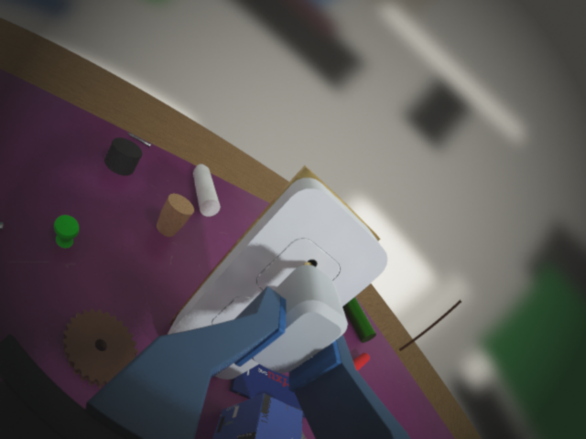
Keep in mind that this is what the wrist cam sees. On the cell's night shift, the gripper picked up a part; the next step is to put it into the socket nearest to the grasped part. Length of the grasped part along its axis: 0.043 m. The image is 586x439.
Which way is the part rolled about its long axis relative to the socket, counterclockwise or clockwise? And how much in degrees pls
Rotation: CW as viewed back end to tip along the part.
counterclockwise, 1°
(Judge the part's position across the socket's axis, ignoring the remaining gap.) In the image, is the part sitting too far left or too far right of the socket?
Left
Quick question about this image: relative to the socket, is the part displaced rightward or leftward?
It's displaced leftward.
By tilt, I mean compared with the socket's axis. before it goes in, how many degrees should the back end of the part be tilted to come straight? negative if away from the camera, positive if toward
-5°
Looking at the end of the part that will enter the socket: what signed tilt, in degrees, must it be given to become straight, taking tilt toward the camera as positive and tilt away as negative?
5°
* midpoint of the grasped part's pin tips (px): x=293, y=279
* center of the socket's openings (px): x=297, y=276
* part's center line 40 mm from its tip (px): x=295, y=340
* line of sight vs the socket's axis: 35°
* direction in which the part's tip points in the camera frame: [-0.01, -0.26, 0.96]
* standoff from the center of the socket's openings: 2.3 mm
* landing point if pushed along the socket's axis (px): x=293, y=276
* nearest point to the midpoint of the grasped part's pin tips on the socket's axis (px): x=298, y=279
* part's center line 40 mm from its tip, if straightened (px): x=294, y=347
